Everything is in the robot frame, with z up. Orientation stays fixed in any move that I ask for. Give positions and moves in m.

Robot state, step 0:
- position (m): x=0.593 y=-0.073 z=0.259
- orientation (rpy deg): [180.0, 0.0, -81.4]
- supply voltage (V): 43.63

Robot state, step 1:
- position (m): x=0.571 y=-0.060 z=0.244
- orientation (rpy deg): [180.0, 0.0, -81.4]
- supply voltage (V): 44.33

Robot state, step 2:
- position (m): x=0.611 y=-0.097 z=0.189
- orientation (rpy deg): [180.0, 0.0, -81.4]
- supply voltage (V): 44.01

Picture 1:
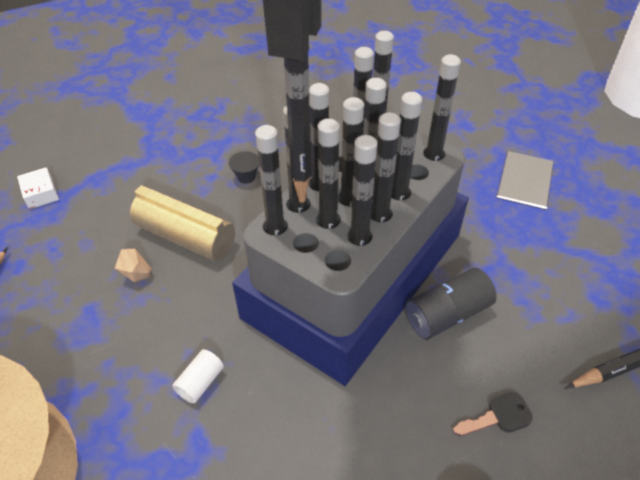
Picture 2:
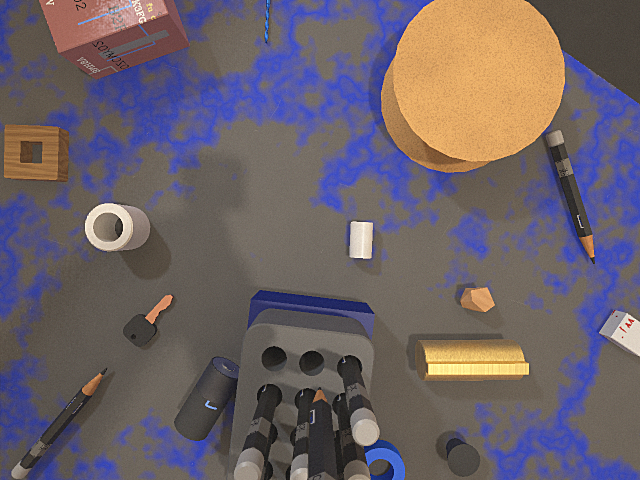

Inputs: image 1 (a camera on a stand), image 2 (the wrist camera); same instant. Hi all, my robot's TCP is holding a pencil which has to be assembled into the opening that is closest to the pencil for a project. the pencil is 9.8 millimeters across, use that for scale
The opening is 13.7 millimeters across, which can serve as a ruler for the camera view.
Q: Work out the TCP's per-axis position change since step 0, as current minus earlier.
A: x=0.018 y=-0.024 z=-0.070
